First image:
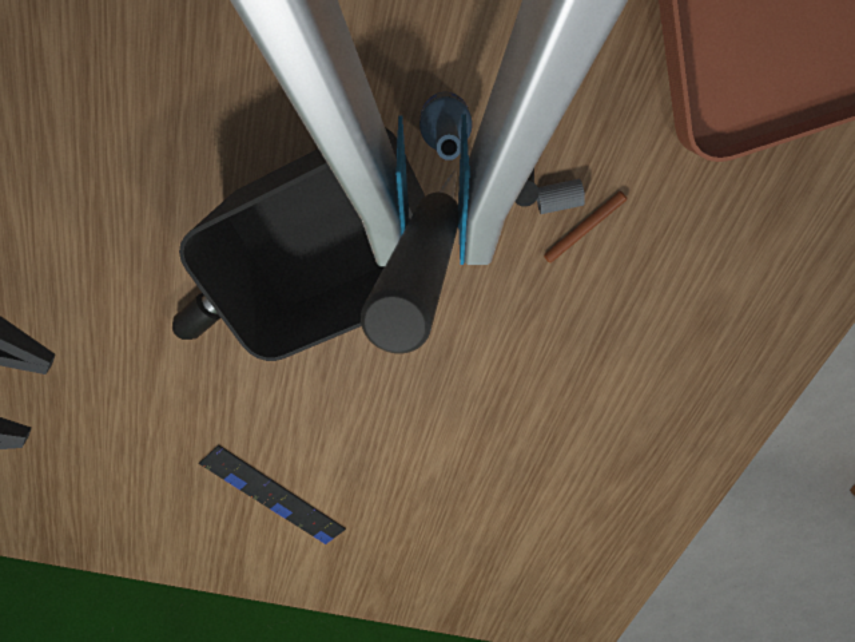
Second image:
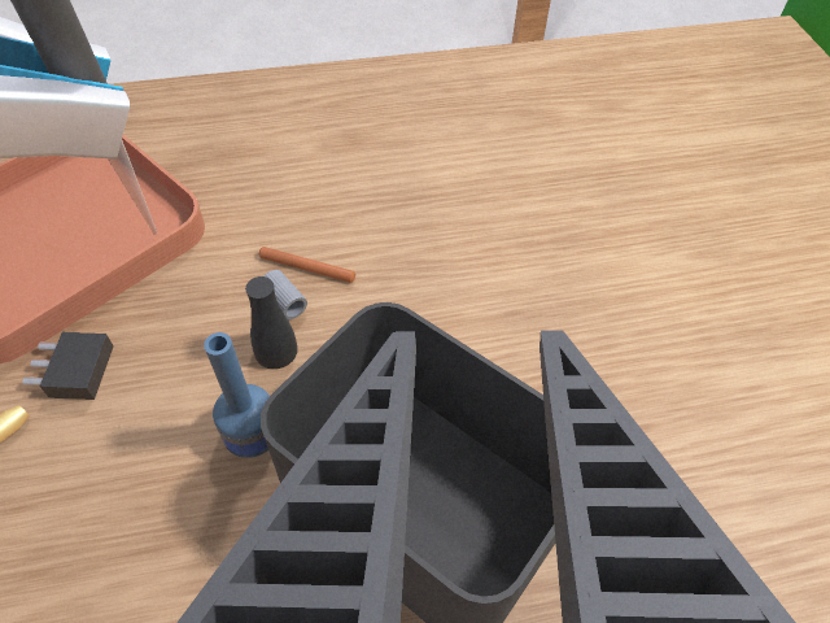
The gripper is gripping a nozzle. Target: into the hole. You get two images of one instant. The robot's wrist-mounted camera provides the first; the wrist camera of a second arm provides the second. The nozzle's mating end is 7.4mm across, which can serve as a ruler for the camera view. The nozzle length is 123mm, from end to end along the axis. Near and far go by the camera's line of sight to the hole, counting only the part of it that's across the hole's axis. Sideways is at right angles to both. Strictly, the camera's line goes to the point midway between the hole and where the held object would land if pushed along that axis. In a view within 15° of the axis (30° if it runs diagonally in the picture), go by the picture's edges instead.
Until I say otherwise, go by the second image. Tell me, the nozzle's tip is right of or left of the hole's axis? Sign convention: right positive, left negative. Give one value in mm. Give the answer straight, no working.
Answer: -6.8
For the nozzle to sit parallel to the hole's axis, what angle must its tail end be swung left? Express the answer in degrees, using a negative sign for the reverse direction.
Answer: -2
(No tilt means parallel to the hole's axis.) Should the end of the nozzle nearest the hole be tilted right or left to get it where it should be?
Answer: left
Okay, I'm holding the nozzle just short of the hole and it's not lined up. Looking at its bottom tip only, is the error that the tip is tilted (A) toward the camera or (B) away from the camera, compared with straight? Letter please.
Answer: B
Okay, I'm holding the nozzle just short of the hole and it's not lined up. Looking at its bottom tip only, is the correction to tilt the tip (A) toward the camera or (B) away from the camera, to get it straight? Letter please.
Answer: A
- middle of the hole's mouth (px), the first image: (449, 147)
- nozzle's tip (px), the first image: (454, 172)
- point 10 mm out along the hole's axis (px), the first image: (449, 152)
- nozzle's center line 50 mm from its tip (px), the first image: (440, 209)
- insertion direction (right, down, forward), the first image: [0.01, -0.48, 0.88]
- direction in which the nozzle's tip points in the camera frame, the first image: [0.14, -0.44, 0.89]
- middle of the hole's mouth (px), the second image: (217, 343)
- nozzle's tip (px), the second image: (155, 233)
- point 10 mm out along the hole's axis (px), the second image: (212, 330)
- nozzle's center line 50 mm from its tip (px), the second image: (107, 135)
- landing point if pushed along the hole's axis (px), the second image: (203, 349)
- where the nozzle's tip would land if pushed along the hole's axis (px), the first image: (448, 133)
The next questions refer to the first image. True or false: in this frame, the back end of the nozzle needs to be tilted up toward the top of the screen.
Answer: False
